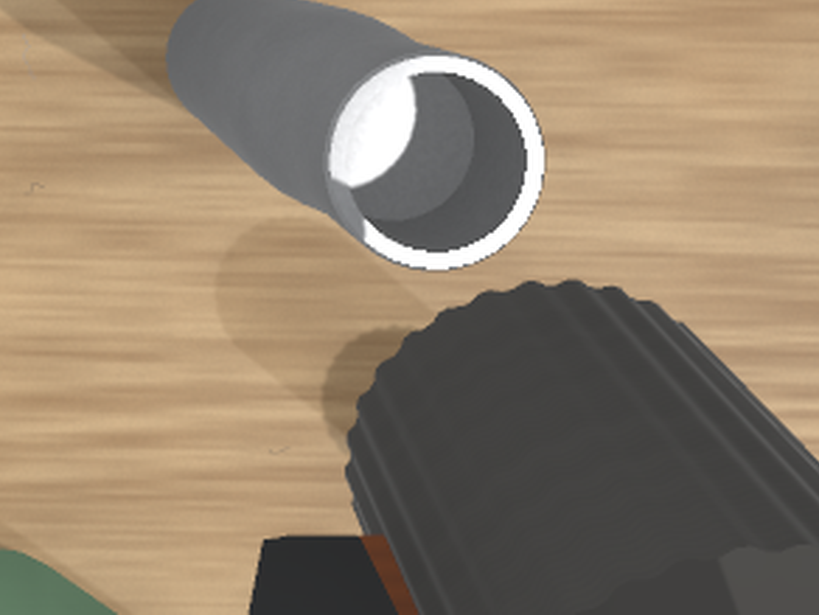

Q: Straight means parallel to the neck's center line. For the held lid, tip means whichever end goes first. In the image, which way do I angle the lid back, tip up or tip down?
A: Tip down
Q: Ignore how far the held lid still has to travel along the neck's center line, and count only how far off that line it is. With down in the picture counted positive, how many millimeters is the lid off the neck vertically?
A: 15.9 mm
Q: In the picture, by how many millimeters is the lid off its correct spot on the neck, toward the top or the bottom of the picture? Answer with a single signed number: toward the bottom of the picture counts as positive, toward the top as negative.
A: +15.9 mm
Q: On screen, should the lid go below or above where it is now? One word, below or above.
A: above
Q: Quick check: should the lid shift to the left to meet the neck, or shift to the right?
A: It should shift to the right.
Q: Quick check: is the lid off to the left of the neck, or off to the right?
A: It's off to the left.
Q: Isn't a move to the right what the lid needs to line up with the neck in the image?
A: Yes
